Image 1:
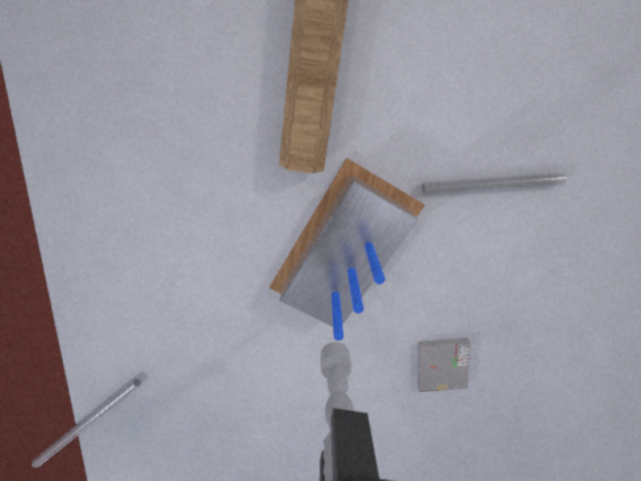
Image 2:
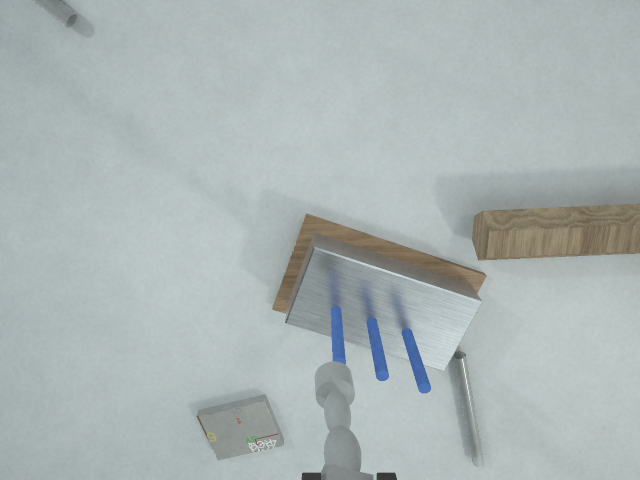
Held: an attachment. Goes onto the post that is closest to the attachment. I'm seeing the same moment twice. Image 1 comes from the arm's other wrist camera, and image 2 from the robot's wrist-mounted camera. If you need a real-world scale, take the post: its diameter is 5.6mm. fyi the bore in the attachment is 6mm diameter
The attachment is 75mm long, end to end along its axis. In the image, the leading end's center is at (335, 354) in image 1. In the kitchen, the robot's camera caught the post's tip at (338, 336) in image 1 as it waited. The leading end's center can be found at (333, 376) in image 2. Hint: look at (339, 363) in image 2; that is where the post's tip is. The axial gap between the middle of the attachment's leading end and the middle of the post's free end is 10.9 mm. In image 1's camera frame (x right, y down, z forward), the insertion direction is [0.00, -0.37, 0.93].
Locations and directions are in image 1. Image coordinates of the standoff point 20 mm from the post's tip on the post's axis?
(340, 362)
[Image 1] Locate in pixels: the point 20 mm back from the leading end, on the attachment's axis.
(337, 381)
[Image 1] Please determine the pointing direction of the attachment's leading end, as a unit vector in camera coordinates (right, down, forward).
[-0.01, -0.32, 0.95]
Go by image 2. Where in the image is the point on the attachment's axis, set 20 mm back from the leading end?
(337, 412)
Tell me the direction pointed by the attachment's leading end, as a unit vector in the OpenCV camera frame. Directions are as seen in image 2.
[-0.05, -0.36, 0.93]
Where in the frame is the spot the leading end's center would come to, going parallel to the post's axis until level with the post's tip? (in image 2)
(332, 359)
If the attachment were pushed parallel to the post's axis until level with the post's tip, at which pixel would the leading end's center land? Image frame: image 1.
(334, 340)
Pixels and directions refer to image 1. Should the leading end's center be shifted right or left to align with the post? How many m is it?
right, 0.0024 m
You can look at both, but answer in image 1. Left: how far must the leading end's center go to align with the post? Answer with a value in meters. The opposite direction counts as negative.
-0.0024
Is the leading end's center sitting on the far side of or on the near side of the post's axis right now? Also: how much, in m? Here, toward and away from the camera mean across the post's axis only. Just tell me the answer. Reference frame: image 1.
far side, 0.0024 m
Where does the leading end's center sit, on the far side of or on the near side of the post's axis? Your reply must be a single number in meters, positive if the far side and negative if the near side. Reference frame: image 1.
0.0024
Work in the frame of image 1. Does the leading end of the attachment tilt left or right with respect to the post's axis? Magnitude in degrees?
left, 1 degree
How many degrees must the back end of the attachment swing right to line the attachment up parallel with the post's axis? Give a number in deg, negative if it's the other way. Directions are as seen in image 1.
-1
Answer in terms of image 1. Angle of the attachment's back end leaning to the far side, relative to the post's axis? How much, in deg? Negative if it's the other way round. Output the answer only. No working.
-3
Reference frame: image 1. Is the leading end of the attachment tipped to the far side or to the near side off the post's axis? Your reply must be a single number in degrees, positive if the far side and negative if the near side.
3
